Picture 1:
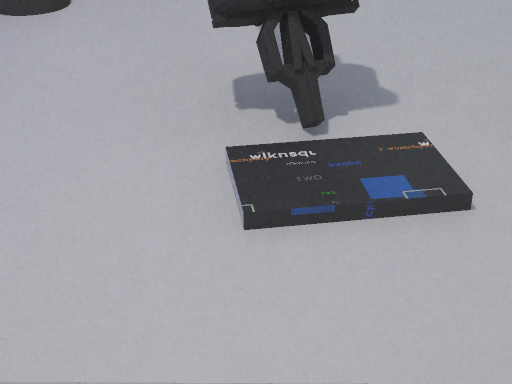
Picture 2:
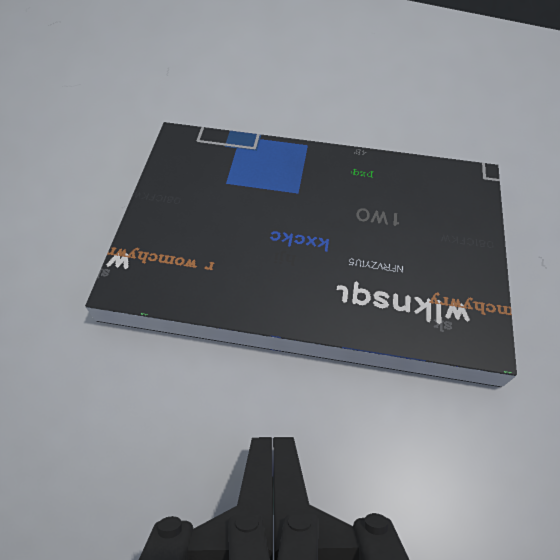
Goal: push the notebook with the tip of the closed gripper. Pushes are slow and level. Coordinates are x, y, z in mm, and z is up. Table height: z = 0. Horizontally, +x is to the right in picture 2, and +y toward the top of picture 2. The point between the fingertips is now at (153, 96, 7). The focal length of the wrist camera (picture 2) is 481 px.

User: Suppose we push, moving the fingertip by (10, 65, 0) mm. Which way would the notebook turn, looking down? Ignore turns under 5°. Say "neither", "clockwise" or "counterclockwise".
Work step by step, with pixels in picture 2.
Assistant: The push goes from (273, 464) to (304, 272).
In picture 2, it goes mostly up.
The center of mass is at (311, 237).
The push's line passes through the center of mass.
Pushing up, through the center of mass, slides it with almost no turn.
Answer: neither
